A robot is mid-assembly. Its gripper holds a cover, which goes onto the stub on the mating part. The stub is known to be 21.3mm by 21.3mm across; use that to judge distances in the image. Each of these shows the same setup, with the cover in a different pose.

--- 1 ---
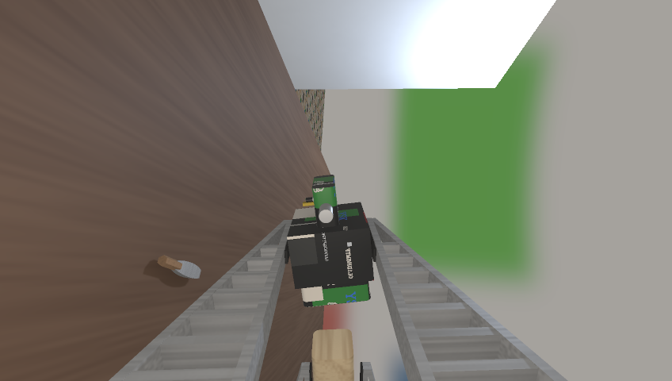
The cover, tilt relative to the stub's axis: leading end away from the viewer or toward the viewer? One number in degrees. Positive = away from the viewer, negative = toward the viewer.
-2

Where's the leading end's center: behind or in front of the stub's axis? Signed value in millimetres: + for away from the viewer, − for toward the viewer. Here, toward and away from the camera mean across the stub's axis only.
-5.2

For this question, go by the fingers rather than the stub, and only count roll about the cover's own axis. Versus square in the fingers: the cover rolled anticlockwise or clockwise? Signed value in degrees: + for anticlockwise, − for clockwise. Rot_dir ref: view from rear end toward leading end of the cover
0

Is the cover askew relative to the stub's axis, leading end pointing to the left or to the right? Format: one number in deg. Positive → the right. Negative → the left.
+4
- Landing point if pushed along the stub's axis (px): [339, 350]

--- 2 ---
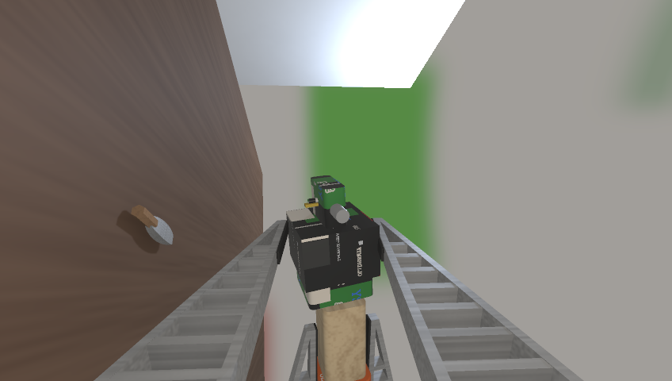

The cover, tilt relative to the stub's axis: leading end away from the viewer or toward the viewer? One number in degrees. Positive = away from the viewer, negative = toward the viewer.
+1

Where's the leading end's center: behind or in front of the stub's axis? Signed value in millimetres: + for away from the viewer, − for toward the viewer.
-0.7

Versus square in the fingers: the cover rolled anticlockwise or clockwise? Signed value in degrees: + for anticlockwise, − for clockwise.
+17

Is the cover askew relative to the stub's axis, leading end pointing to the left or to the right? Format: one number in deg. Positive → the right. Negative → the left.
+2
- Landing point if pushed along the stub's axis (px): [333, 296]

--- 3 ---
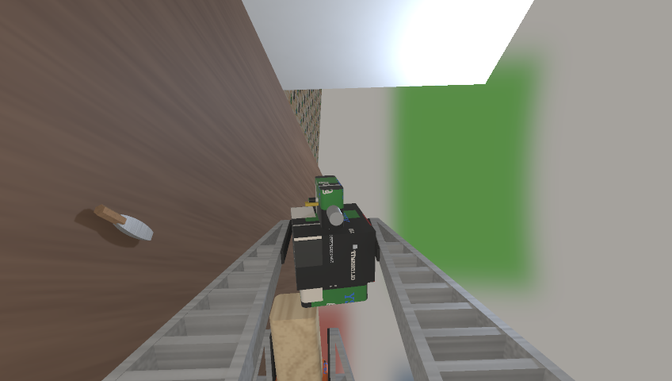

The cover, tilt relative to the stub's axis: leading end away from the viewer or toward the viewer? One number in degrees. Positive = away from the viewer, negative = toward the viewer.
+3

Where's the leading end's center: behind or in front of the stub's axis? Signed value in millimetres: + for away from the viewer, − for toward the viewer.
+1.8

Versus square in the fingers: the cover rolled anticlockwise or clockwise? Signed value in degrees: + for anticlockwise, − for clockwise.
+8

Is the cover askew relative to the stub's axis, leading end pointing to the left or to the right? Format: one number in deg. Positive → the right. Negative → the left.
-2
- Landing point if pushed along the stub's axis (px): [331, 299]

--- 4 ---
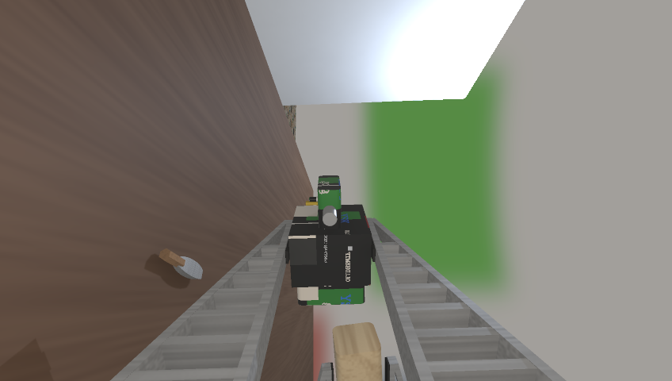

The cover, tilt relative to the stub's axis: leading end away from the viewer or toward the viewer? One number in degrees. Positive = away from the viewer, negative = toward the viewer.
+4

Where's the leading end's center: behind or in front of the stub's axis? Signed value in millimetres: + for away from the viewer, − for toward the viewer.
+5.2

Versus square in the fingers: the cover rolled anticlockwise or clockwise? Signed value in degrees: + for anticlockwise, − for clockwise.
0

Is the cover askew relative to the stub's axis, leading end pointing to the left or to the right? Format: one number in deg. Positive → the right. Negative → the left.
-3
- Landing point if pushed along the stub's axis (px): [334, 332]

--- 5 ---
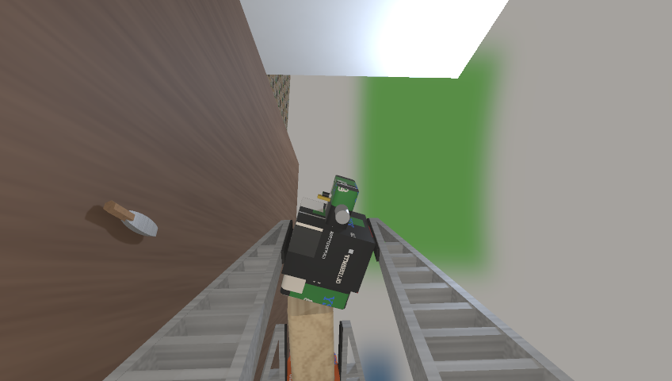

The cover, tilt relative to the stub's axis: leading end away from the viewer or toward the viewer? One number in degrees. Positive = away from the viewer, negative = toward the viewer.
-1

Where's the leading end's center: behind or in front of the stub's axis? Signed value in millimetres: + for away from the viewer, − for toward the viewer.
+0.1

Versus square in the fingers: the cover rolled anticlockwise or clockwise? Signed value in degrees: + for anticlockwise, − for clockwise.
0

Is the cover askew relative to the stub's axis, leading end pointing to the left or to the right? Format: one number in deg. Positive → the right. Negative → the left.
-18
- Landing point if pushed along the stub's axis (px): [314, 299]

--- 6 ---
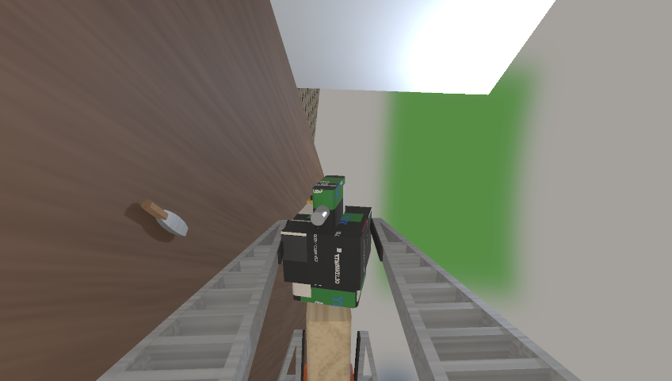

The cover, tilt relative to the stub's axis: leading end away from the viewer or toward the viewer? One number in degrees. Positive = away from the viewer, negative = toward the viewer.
+2

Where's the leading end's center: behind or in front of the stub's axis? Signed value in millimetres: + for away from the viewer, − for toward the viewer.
+1.1

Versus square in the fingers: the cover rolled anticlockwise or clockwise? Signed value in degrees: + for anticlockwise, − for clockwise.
-14

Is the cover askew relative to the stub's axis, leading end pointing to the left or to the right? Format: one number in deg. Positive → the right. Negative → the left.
+1
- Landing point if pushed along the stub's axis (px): [331, 306]

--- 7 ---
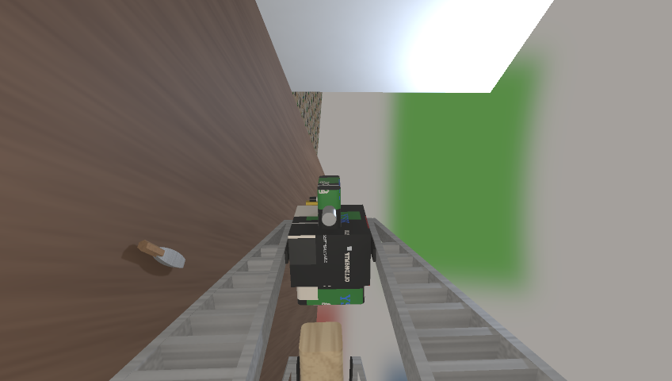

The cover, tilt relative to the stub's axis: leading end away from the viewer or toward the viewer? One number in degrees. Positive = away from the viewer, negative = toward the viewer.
+2

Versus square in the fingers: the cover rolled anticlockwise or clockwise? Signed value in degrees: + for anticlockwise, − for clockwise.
-1

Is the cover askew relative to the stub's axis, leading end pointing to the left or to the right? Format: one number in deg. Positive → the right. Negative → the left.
0
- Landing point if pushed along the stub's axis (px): [332, 335]

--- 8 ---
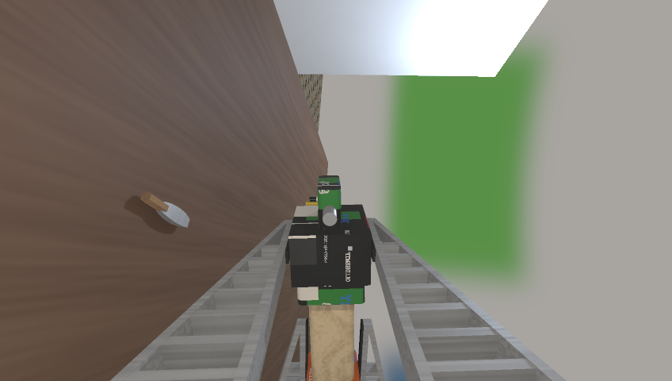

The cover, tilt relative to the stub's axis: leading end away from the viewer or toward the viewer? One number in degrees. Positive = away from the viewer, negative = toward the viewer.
0

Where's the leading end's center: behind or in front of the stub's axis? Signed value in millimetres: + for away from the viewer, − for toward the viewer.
0.0

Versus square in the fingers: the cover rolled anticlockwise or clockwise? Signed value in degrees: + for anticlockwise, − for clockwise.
0

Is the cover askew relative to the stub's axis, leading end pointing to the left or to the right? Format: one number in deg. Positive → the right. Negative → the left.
0
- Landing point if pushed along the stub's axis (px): [331, 296]
